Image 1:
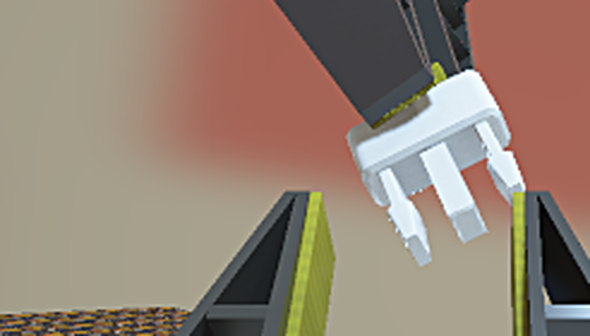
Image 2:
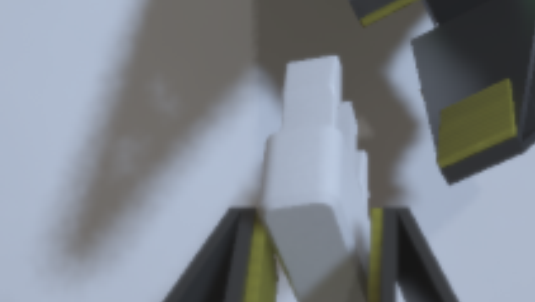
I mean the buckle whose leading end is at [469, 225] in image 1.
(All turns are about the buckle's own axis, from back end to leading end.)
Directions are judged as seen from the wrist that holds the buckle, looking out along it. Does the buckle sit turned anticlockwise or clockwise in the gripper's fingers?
anticlockwise
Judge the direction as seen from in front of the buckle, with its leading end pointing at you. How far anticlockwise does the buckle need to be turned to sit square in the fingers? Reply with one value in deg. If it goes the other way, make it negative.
11
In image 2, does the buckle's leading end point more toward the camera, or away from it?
away
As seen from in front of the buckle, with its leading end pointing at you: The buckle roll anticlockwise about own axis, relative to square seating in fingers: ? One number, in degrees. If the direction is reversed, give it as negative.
-11
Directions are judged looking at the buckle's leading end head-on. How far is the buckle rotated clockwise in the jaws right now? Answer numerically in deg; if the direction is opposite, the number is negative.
11
